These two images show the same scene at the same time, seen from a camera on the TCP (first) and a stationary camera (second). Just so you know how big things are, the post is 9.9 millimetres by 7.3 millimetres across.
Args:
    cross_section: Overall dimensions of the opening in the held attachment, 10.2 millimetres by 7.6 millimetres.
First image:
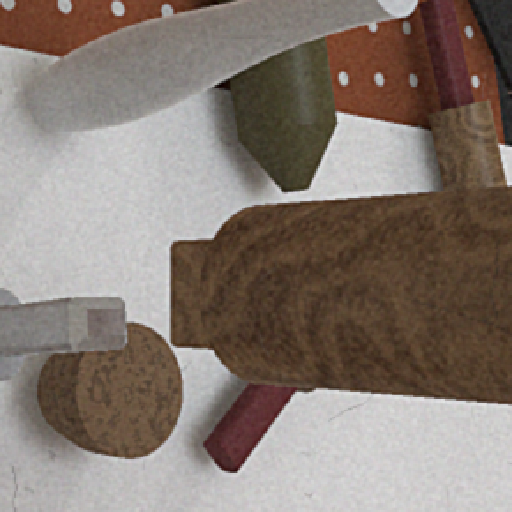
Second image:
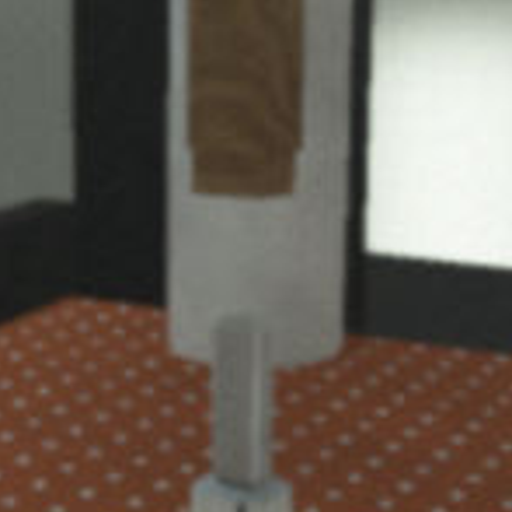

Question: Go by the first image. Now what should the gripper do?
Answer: Tilt the held attachment's rear end 5° toward the top of the picture and 2° to the near side, pivoting on its leading end. Shift the held attachment 2 mm toward the bottom of the picture and 1 mm to the far side. Then guide it straight on.
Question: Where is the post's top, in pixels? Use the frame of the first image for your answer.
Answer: [106, 322]
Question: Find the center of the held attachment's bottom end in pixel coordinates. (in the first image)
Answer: [214, 294]
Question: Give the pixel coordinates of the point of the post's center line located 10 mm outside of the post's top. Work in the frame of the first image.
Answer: [152, 318]
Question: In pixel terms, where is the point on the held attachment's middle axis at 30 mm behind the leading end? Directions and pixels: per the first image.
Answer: [427, 295]
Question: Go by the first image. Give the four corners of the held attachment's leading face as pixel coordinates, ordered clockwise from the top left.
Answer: [168, 240], [257, 244], [256, 344], [168, 347]
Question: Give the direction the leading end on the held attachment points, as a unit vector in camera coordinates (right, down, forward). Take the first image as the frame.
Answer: [-0.65, 0.00, 0.76]
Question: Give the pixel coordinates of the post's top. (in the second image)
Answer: [243, 315]
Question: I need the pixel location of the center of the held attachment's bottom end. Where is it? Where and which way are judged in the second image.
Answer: [243, 194]
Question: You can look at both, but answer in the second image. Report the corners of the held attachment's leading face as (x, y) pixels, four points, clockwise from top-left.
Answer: [189, 194], [226, 189], [296, 194], [261, 199]
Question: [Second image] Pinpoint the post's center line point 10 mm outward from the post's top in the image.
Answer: [244, 262]
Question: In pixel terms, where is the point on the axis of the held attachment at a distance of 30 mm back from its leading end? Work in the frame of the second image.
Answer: [245, 24]
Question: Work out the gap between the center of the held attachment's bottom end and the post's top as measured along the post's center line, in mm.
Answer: 23 mm
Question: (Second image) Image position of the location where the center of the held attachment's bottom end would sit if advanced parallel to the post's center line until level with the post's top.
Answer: [242, 318]
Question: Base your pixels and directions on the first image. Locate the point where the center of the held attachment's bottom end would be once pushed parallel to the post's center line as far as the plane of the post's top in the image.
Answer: [99, 307]
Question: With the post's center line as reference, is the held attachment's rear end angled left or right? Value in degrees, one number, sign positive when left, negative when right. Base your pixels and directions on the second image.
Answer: 0
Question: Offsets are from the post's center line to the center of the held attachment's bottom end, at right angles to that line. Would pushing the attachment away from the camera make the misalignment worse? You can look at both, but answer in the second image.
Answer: No
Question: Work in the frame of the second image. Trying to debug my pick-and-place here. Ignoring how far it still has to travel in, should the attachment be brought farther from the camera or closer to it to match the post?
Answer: Farther
